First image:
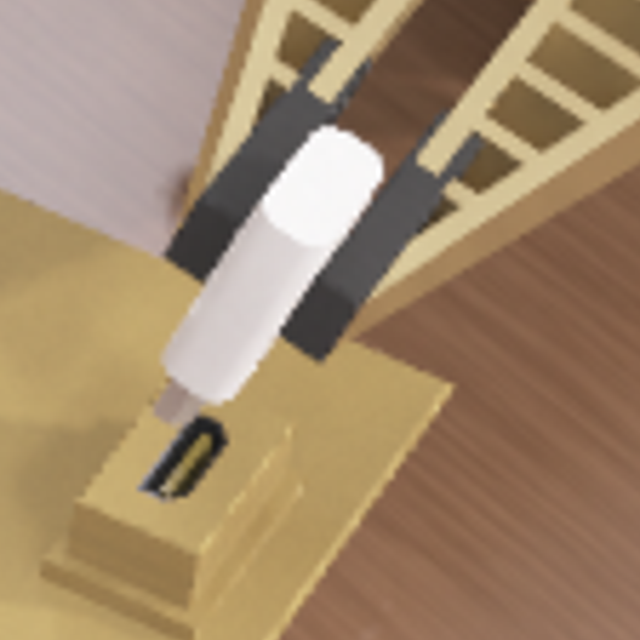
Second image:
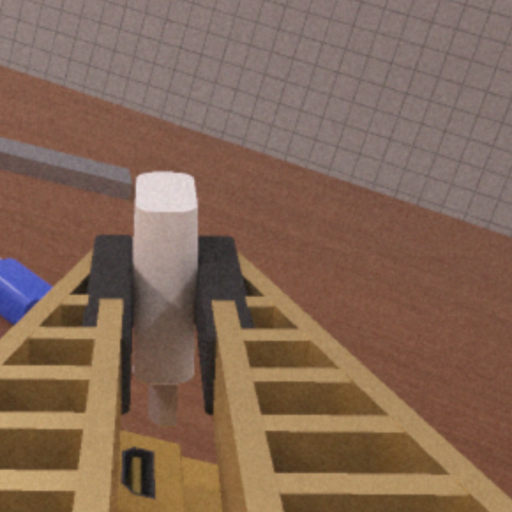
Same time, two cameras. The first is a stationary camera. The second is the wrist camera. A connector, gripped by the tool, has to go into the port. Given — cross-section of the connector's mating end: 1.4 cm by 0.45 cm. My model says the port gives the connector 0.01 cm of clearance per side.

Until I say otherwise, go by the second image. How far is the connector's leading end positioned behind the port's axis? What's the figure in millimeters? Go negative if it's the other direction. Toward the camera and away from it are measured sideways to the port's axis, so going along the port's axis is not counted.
1.4
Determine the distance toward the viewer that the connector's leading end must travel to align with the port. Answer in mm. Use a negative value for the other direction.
1.4
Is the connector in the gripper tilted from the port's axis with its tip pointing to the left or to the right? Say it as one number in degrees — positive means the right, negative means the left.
14
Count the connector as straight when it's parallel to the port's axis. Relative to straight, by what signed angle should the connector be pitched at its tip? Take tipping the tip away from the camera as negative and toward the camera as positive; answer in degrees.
+6°
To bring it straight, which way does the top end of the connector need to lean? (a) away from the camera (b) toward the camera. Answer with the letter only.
a
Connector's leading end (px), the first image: (191, 390)
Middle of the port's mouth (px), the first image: (187, 459)
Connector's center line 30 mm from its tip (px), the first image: (297, 227)
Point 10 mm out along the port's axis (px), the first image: (199, 400)
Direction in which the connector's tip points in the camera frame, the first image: [-0.26, 0.54, 0.80]
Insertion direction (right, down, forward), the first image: [-0.01, 0.62, 0.78]
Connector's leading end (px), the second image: (161, 404)
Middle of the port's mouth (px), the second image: (138, 470)
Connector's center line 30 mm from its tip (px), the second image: (164, 235)
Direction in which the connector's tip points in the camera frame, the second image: [-0.01, 0.92, 0.39]
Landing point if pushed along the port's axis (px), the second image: (142, 467)
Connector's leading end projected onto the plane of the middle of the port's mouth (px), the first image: (177, 463)
